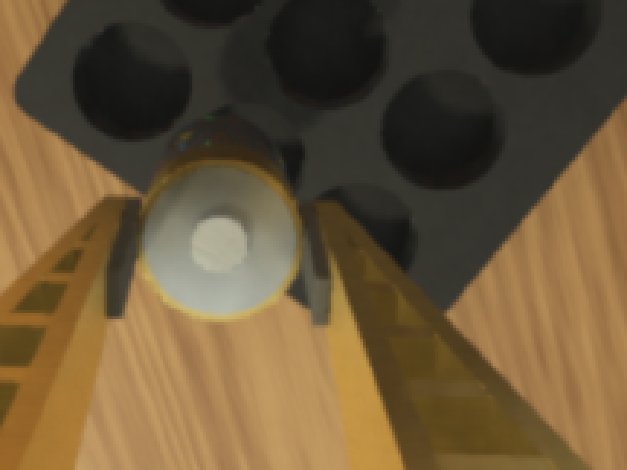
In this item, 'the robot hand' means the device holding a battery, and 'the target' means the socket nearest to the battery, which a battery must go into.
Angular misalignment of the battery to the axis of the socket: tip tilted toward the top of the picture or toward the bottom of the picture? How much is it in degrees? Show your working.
Tip at [221, 177]
50 mm back along its center line: [219, 242]
If it were straight, that would be at [198, 254]
The difference has a component of 12.5 px toward the top of the picture
At about 6.18 px/mm, that's 12.5 / 6.18 = 2.0 mm
Its back end leans asin(2.0 / 50) = 2° that way, so its tip points toward the bottom of the picture
So: 2 degrees down
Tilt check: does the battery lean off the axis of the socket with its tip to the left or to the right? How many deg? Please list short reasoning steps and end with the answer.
Tip at [221, 177]
50 mm back along its center line: [219, 242]
If it were straight, that would be at [198, 254]
The difference has a component of 20.7 px to the right
At about 6.47 px/mm, that's 20.7 / 6.47 = 3.2 mm
Its back end leans asin(3.2 / 50) = 4° that way, so its tip points to the left
So: 4 degrees left
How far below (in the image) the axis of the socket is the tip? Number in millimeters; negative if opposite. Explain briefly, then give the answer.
Tip at [221, 177], socket at [245, 162]
Gap along the axis ≈ 16.5 mm
Pushed straight in, it lands at [226, 160]
Its miss has a component of 1.8 px toward the top of the picture
Scale that way ≈ 4.43 px/mm
Offset = 1.8 / 4.43 = 0.4 mm
So: -0.4
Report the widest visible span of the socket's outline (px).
120
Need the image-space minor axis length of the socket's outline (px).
116
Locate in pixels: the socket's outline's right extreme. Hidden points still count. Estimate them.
[305, 163]
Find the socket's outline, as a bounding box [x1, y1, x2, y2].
[185, 102, 305, 219]
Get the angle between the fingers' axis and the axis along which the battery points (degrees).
6
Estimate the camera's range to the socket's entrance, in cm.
21.5 cm
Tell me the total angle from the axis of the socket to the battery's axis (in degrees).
4
